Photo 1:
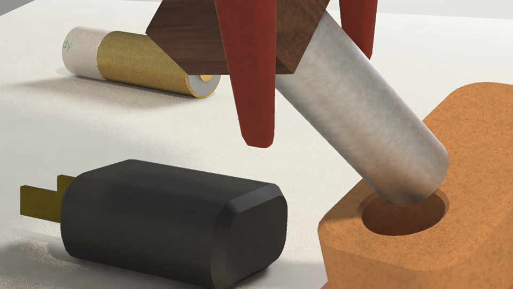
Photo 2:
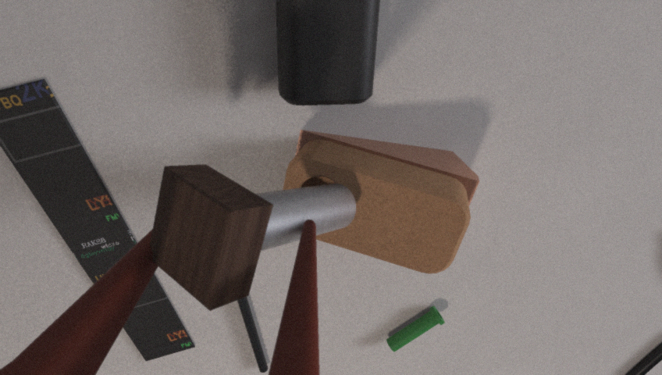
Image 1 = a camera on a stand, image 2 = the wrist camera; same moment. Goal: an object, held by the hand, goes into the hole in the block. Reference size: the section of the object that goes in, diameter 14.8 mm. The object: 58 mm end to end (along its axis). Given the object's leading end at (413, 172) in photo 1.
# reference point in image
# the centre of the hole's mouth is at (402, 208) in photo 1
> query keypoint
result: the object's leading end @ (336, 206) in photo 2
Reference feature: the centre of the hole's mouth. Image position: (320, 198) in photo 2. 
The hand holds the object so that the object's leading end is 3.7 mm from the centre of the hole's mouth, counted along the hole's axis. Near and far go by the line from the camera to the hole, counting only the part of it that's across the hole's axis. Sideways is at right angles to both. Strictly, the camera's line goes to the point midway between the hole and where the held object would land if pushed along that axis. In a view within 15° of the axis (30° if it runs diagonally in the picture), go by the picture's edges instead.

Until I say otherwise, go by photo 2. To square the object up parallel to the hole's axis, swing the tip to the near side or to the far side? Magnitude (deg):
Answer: Near side, 5°

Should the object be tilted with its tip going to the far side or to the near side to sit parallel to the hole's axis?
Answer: Near side

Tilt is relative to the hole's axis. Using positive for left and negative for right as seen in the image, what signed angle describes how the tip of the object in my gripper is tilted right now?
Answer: -28°

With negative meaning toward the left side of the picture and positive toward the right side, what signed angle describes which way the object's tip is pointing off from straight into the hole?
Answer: +28°
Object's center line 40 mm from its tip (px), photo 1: (292, 40)
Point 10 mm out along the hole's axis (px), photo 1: (394, 162)
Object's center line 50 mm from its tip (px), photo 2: (215, 230)
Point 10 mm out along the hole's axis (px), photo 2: (312, 211)
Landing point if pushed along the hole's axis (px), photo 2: (338, 201)
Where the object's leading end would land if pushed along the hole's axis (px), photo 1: (415, 188)

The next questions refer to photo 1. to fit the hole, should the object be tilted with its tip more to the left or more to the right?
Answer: left

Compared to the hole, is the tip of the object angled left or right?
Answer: Right.
